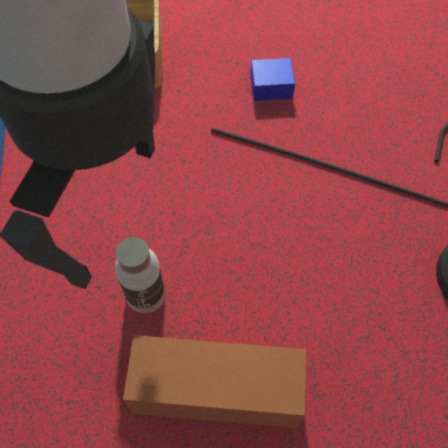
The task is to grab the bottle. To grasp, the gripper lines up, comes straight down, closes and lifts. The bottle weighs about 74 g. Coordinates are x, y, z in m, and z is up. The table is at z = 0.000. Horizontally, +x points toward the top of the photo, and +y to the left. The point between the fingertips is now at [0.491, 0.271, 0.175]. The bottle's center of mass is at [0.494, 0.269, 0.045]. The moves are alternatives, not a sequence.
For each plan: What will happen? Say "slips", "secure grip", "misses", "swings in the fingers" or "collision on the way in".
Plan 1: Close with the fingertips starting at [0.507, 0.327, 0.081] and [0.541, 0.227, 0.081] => misses
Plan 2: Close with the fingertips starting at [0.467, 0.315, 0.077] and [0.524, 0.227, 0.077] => secure grip
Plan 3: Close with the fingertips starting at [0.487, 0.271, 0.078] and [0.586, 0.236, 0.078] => collision on the way in
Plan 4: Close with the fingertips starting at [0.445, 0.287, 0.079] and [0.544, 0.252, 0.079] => secure grip
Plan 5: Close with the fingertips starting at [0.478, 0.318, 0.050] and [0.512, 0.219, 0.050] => secure grip
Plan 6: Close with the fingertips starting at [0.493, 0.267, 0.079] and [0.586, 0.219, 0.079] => collision on the way in
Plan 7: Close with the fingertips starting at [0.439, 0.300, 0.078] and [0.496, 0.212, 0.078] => misses
